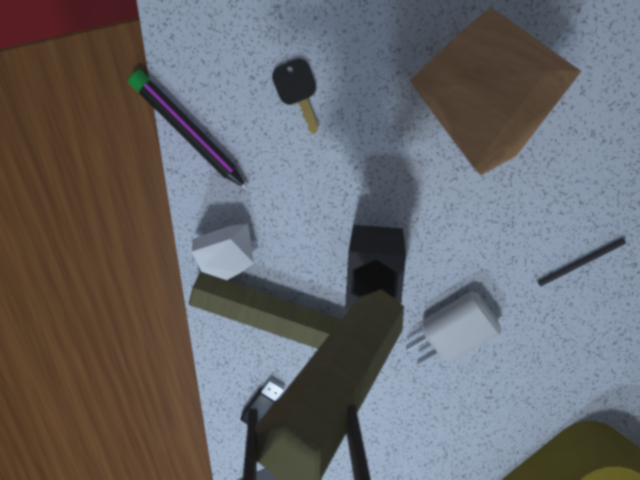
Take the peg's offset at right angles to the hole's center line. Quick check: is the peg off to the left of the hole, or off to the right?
It's off to the right.
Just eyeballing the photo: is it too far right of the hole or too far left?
It's too far right.
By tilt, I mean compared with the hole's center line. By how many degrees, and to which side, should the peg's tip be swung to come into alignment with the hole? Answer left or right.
17 degrees, left
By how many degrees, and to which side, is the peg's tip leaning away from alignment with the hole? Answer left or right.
17 degrees, right
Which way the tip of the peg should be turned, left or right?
It should be turned to the left.
